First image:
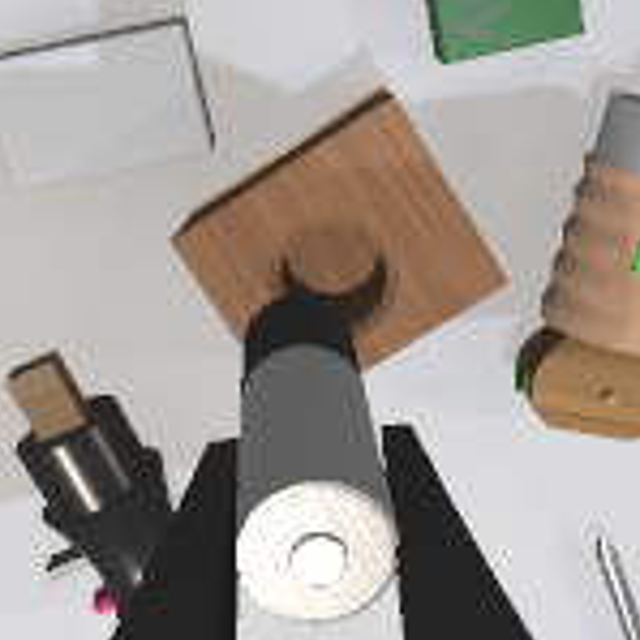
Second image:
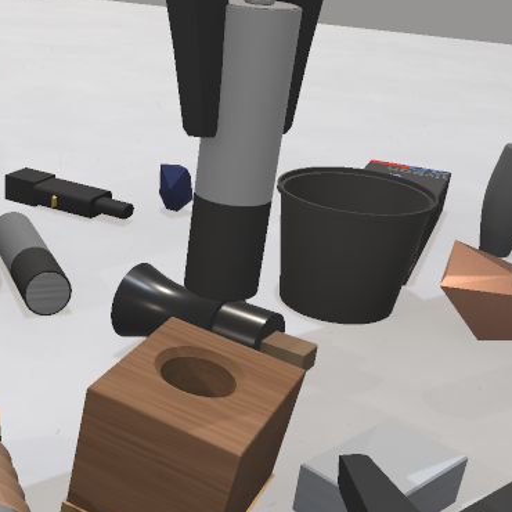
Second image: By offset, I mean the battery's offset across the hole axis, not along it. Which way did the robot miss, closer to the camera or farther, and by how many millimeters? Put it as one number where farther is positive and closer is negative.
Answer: +9.5 mm
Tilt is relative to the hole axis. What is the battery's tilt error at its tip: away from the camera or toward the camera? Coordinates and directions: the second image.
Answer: The tip is off by 3° toward the camera.
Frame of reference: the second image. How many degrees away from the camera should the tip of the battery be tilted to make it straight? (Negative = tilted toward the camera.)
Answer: 3°
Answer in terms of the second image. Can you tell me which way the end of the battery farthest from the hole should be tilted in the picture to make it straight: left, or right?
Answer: Right
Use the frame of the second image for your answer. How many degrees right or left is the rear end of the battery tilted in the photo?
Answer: 6° left.
